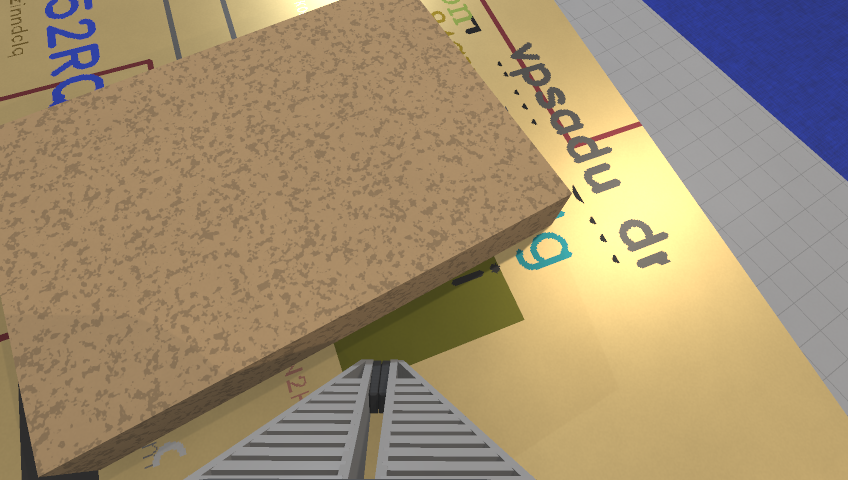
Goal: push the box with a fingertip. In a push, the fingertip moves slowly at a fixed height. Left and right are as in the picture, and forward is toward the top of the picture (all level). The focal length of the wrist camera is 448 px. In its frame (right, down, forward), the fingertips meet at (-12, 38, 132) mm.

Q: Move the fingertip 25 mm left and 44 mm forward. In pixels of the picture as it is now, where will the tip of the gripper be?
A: (313, 233)

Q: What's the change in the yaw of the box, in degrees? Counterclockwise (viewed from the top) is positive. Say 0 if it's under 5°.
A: 0

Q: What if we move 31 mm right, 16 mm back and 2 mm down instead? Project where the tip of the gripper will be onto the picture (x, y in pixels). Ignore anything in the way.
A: (489, 428)
